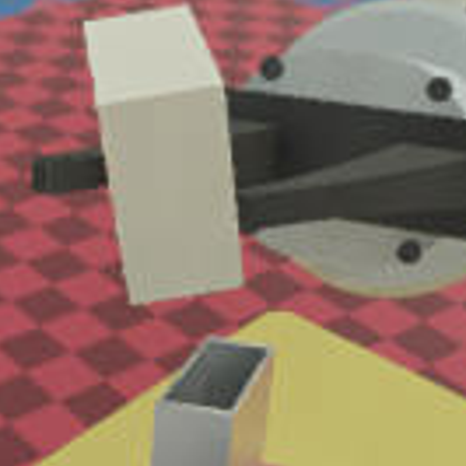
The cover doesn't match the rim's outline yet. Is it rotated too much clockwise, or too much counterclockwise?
It's rotated too much counterclockwise.
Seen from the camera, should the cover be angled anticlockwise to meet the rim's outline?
No
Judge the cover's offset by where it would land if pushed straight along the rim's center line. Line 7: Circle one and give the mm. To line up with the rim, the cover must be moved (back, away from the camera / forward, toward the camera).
Forward, toward the camera, 15.0 mm
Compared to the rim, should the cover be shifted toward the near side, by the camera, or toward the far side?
Toward the near side, 15.0 mm.
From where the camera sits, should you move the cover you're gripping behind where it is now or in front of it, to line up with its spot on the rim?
In front
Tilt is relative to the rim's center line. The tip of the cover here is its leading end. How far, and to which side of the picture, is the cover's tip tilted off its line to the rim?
10.2° to the right
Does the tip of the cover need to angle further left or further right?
Further left
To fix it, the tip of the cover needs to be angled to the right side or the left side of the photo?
It needs to be angled to the left side.
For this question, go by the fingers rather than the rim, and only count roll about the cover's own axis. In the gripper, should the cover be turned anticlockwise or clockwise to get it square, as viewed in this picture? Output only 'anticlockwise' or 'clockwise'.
clockwise
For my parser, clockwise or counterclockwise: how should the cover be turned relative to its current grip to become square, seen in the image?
clockwise
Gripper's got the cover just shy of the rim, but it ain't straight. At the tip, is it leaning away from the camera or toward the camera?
Away
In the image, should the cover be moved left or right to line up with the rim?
Right
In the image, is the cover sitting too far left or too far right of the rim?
Left
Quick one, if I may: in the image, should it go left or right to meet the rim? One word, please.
right
